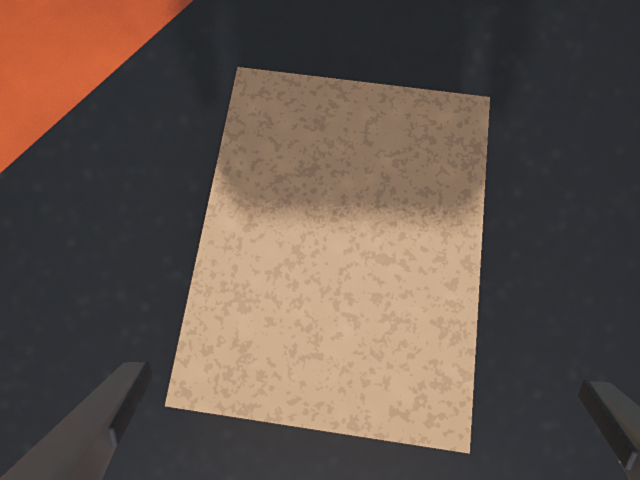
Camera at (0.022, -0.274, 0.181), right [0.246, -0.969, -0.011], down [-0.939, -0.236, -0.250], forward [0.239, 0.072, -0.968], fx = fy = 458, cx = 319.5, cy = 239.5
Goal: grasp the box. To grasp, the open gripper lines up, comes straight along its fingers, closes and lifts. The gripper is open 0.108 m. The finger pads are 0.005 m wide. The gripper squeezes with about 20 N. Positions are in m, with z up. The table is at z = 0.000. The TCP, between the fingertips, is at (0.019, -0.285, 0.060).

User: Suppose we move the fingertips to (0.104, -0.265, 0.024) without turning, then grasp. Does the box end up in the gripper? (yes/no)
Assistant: yes

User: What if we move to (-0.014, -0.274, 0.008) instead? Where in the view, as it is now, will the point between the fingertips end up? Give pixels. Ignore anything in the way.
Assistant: (299, 459)

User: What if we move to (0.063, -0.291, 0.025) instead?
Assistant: (401, 252)

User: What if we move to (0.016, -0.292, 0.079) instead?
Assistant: (400, 405)
